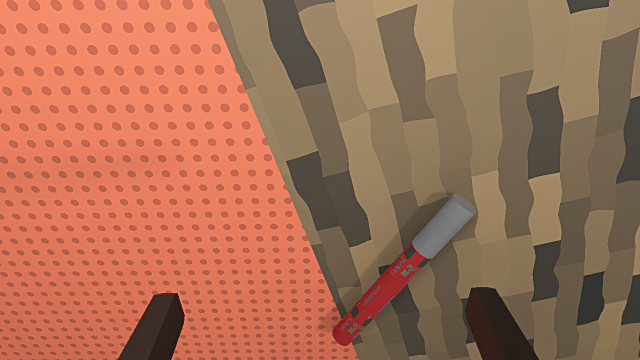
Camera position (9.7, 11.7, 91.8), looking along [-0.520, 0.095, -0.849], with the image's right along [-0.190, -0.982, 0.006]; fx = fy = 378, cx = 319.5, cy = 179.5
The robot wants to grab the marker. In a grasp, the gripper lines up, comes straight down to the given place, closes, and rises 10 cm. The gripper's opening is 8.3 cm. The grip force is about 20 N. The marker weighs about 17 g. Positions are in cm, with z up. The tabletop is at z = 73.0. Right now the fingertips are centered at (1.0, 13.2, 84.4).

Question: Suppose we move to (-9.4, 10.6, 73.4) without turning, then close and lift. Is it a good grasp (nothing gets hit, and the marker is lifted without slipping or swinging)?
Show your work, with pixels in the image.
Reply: Open fingertips: (326, 269) and (449, 267)
Their height above the table: 0.4 cm
Way in: clear.
The fingers overlap it by 1.2 cm from their tips.
Width at the pads: 2.3 cm
Once gripped, the pads press on it head-on.
Weight: about 17 g
Center of mass: (395, 277), 0.5 cm horizontally from the middle of where it's gripped
The pads can hold that.
Answer: Yes
